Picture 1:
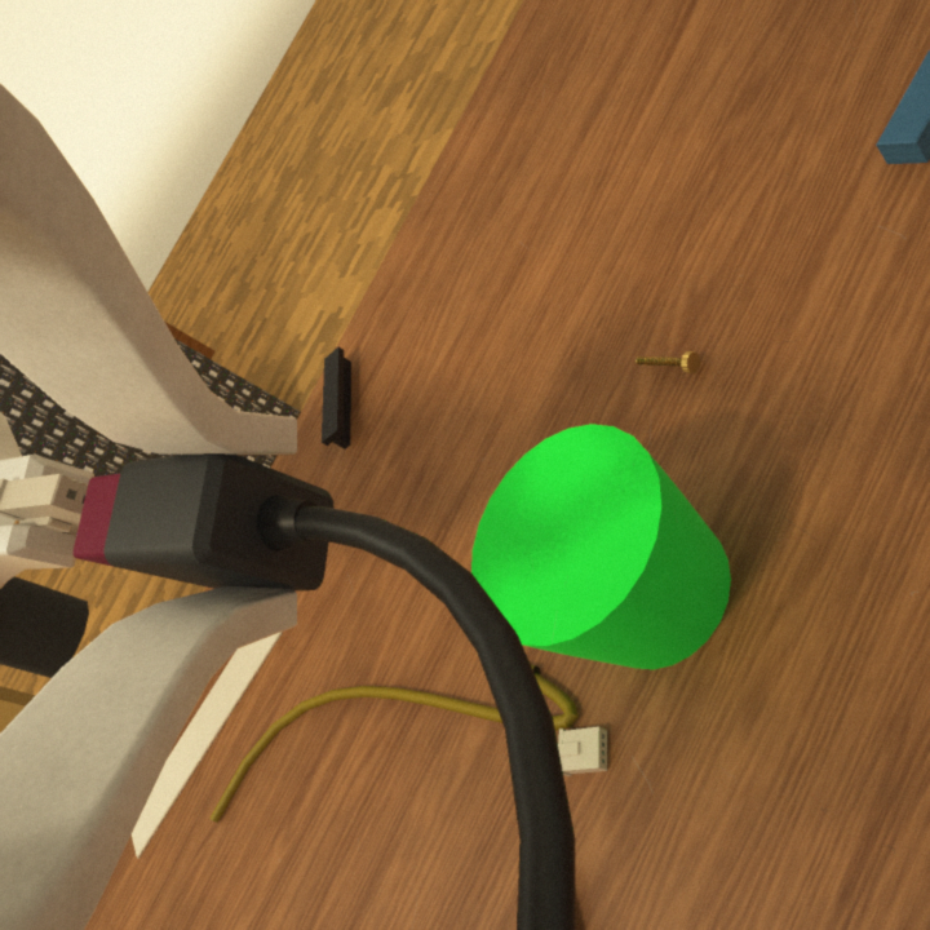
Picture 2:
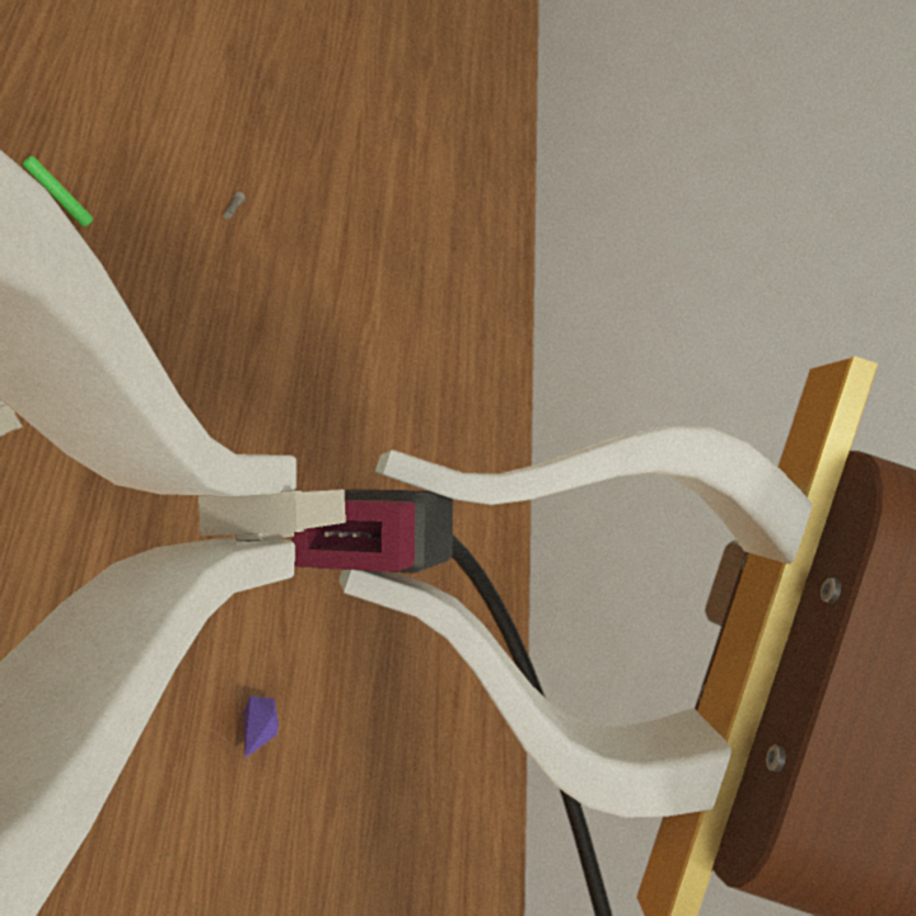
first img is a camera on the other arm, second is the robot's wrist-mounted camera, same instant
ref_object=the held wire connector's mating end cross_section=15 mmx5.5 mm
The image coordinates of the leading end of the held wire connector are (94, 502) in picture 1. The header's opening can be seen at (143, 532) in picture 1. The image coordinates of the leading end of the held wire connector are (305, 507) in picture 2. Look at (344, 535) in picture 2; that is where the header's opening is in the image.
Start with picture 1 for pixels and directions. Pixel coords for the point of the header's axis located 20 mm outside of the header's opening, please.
(72, 537)

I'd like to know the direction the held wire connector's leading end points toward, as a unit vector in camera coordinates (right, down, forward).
[0.84, -0.09, -0.54]

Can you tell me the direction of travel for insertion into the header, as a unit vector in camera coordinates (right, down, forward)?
[0.84, -0.09, -0.54]

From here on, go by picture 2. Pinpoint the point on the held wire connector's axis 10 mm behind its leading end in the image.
(276, 510)

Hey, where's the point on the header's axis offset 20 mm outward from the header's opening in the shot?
(294, 545)

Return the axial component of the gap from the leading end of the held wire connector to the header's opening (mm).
15.7 mm

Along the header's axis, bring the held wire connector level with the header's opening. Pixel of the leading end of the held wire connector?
(344, 503)

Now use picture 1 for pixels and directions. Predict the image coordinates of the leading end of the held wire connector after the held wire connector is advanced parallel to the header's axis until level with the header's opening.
(151, 496)

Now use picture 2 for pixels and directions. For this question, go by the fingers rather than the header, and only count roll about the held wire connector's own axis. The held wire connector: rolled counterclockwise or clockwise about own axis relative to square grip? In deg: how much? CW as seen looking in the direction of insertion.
counterclockwise, 4 degrees

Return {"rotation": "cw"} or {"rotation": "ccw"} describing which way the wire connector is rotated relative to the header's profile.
{"rotation": "ccw"}

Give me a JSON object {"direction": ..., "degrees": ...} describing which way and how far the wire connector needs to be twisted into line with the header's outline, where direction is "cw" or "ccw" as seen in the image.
{"direction": "cw", "degrees": 4}

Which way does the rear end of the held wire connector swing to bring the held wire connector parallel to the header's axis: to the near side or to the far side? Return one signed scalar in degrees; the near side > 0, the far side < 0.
0

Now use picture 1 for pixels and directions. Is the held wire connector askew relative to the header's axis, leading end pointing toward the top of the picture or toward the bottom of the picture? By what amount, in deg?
0 degrees

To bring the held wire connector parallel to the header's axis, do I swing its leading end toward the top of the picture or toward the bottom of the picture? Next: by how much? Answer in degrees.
0 degrees
